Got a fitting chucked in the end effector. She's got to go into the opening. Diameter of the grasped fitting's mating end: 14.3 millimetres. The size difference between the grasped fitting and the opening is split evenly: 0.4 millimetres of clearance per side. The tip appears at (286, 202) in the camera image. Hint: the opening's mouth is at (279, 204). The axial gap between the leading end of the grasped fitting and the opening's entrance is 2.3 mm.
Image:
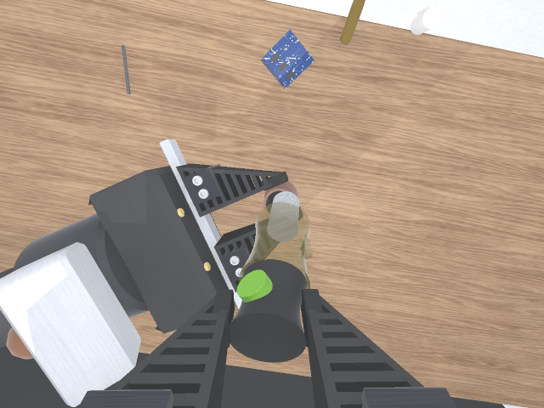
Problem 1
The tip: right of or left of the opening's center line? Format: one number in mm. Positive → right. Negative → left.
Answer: 3.7

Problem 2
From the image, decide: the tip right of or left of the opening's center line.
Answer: Right

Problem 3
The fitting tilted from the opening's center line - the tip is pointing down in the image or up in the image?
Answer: Up

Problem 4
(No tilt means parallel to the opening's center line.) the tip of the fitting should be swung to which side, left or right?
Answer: left

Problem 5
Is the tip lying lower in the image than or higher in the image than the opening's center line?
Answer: Higher

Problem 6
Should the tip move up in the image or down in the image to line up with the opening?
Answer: Down

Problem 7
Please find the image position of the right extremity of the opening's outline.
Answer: (293, 204)

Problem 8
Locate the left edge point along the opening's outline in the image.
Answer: (265, 204)

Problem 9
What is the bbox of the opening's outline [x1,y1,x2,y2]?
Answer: [265, 191, 293, 217]

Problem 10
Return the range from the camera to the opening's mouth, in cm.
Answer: 15.6 cm

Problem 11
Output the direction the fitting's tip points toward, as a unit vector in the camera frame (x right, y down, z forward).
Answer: [0.12, -0.51, 0.85]

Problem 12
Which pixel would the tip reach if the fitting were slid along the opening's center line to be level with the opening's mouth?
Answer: (286, 201)

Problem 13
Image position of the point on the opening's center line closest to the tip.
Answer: (279, 205)
